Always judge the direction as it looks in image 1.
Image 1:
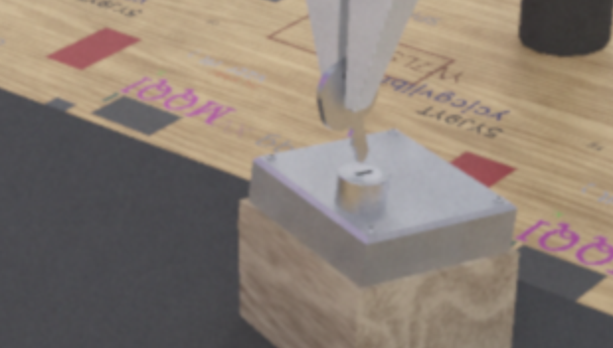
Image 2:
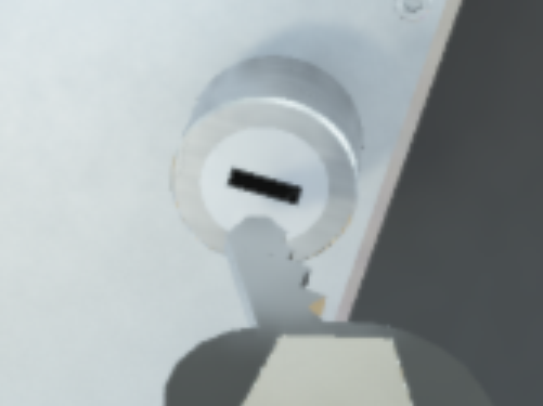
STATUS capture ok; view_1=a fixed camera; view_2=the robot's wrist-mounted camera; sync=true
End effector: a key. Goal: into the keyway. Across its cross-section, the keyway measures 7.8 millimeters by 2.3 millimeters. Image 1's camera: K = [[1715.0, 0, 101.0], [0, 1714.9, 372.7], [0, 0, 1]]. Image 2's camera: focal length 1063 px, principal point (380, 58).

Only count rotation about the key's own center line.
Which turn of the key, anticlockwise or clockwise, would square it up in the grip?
Anticlockwise
